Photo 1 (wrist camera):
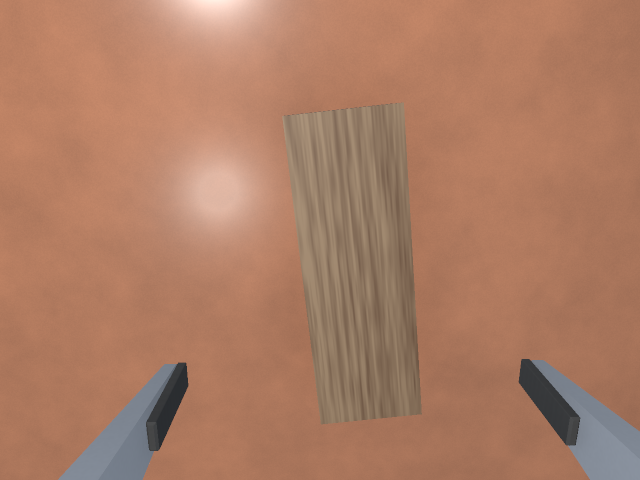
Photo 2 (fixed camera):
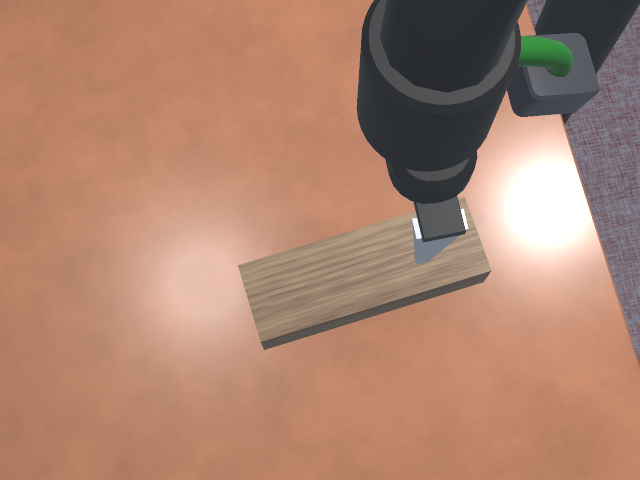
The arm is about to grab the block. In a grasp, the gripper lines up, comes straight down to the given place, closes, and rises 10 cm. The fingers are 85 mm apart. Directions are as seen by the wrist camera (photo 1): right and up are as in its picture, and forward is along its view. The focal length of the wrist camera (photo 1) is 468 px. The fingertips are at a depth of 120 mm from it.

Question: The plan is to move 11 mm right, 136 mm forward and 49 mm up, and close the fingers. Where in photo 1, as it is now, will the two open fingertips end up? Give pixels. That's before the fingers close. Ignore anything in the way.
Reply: (277, 211) and (433, 210)

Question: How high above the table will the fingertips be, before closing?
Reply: 30 mm

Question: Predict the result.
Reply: It's held firmly, and lifts cleanly.
